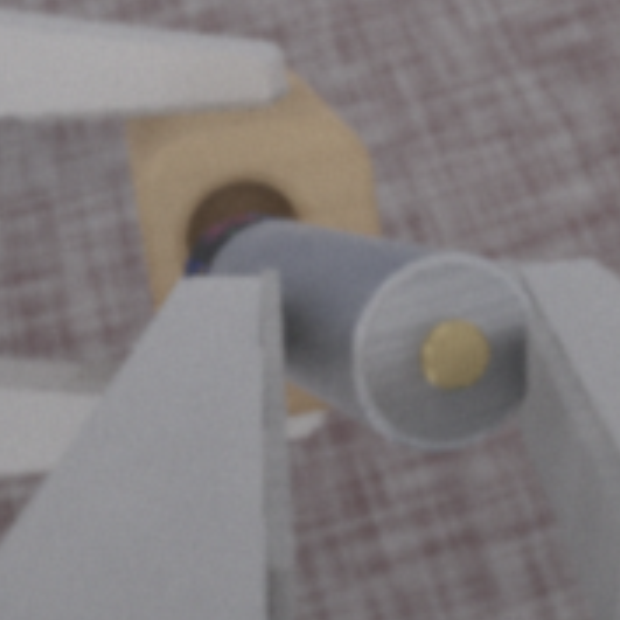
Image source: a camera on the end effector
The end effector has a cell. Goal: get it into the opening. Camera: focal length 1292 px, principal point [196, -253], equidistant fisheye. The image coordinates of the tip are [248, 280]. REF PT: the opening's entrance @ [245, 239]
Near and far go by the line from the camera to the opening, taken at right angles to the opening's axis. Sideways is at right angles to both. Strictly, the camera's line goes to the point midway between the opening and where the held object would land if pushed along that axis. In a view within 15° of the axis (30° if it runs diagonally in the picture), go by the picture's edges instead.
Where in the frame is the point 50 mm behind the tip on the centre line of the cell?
[451, 353]
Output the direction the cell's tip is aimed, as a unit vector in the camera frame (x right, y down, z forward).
[-0.24, 0.28, 0.93]
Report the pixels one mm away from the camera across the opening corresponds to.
7.2
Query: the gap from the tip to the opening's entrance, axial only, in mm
31 mm
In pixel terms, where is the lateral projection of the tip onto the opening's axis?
[283, 322]
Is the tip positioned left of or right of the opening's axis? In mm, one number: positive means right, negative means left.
-2
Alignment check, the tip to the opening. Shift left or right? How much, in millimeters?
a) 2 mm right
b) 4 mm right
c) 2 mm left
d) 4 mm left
a
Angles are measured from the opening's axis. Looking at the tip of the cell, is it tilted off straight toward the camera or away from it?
Away
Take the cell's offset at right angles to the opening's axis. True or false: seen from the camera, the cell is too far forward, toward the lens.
True
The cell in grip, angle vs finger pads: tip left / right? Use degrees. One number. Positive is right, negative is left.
-16
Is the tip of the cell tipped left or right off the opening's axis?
left
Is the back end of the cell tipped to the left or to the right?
right
